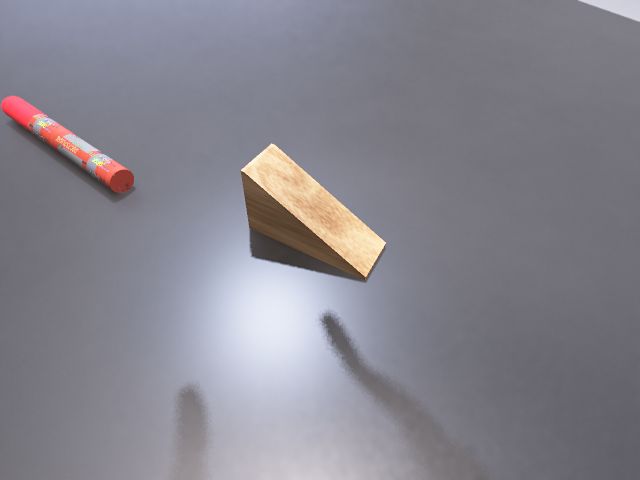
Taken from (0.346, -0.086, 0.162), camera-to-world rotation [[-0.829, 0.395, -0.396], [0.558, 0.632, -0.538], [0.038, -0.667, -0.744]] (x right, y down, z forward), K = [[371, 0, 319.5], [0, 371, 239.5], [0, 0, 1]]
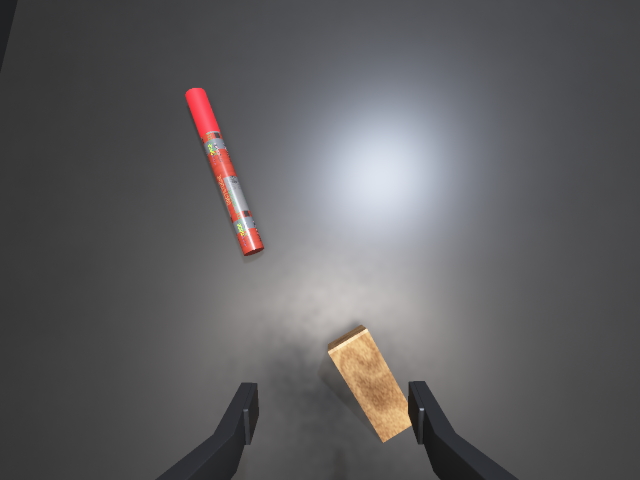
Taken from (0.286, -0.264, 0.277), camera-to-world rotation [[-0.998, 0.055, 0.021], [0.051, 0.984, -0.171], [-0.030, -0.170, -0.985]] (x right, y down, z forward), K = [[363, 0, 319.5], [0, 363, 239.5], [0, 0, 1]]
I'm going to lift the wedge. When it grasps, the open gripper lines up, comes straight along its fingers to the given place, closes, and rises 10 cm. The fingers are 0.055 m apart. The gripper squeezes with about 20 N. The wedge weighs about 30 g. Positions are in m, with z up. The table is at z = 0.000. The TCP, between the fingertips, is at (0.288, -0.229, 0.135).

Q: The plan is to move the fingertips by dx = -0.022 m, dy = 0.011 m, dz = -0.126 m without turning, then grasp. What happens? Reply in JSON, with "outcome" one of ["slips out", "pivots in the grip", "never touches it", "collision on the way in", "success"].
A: {"outcome": "success"}

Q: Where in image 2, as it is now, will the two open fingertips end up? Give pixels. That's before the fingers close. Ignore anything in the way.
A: (325, 367) and (403, 366)

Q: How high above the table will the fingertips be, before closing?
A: 0.010 m

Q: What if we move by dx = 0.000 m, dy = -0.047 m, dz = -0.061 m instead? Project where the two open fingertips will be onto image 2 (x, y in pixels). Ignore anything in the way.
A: (278, 281) and (377, 279)

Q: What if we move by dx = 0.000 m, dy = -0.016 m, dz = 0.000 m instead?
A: (257, 352) and (403, 351)

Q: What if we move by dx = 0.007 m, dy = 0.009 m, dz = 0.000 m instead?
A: (239, 425) and (390, 424)

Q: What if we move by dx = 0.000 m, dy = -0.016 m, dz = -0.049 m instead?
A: (276, 340) and (384, 338)
